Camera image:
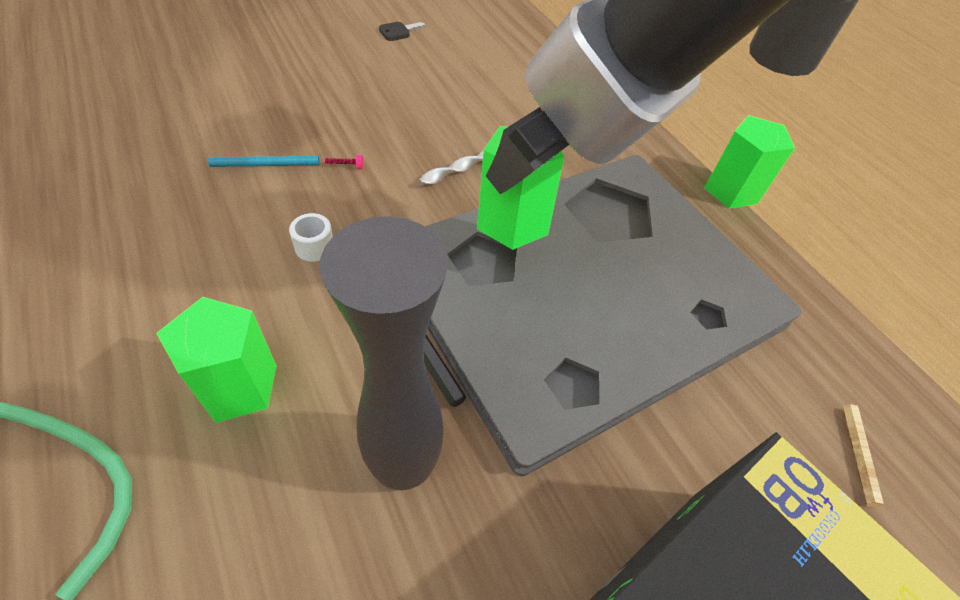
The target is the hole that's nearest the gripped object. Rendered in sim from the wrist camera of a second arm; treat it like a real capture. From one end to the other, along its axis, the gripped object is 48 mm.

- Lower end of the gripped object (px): (512, 224)
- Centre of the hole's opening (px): (484, 259)
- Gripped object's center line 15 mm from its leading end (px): (515, 202)
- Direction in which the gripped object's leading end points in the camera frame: [-0.07, 0.67, 0.74]
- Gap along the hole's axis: 25.0 mm
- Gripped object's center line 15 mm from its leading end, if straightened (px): (516, 204)
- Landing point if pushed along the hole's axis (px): (507, 254)

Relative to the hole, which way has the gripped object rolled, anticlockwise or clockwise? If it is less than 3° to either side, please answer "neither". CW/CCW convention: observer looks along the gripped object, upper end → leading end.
Anticlockwise

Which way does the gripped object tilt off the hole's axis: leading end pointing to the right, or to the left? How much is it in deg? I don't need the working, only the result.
1° right

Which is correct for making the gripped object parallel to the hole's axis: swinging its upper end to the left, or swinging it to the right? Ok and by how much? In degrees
1° right

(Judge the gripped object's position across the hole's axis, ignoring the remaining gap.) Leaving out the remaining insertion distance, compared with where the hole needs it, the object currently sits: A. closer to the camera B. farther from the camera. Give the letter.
B

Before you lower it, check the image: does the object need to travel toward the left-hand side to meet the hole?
Yes

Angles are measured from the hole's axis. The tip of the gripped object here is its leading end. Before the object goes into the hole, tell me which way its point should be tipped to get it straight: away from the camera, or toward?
Away
